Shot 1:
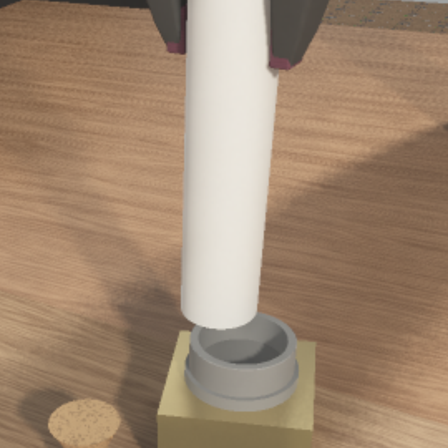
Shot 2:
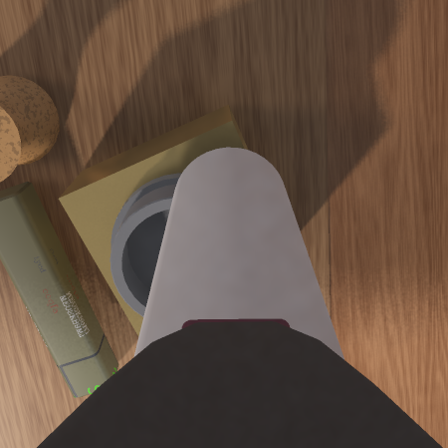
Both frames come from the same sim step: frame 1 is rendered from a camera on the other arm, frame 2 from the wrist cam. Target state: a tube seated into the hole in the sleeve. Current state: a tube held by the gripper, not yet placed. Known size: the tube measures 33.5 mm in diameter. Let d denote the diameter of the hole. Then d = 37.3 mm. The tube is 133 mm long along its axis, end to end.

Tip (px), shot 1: (218, 307)
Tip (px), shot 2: (230, 203)
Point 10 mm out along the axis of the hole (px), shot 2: (181, 279)

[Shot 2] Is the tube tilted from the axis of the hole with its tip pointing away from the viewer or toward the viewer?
Toward

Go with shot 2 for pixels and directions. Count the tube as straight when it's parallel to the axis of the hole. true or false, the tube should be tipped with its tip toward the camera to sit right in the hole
false
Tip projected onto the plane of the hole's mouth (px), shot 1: (218, 308)
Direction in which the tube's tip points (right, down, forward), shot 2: [-0.03, -0.39, 0.92]
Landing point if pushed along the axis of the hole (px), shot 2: (230, 202)
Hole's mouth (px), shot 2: (182, 265)
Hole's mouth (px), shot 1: (243, 338)
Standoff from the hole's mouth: 0.7 mm

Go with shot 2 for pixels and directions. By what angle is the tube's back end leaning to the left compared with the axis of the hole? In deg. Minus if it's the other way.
+1

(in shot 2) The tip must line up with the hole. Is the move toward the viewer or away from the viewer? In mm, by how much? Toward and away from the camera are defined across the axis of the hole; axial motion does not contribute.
Away, 20.8 mm

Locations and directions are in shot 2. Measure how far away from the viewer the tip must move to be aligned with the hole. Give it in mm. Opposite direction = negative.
+20.8
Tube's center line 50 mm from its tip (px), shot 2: (233, 279)

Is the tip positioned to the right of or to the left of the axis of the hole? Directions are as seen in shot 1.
Left

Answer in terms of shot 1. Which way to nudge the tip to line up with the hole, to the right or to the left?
Right

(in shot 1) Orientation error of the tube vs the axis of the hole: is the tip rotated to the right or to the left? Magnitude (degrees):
Left, 1°

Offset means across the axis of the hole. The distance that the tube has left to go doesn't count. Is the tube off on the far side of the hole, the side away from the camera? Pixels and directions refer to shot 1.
Yes
